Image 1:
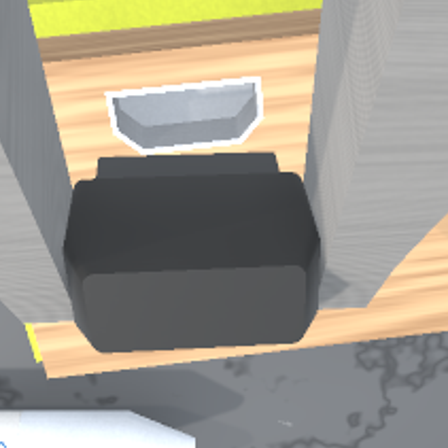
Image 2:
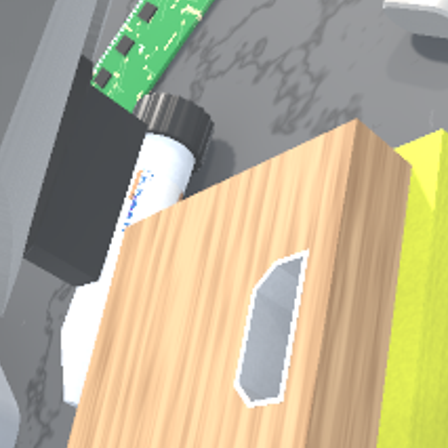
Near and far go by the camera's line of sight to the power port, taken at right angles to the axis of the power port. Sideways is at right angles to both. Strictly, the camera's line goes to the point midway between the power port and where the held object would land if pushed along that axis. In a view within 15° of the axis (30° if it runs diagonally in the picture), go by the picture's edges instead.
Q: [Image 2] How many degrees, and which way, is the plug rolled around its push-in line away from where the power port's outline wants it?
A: 5° clockwise.
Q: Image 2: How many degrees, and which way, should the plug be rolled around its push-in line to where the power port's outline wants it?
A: 5° counterclockwise.
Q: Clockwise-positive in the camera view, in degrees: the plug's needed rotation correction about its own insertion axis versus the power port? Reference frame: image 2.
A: -5°
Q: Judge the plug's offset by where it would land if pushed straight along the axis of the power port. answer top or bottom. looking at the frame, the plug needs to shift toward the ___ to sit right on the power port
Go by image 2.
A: bottom
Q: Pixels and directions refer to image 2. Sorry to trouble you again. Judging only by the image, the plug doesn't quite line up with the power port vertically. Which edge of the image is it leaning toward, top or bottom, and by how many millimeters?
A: Top, 2.2 mm
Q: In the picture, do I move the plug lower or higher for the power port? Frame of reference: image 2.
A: Move it lower in the picture.
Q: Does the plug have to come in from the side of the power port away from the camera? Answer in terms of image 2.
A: No
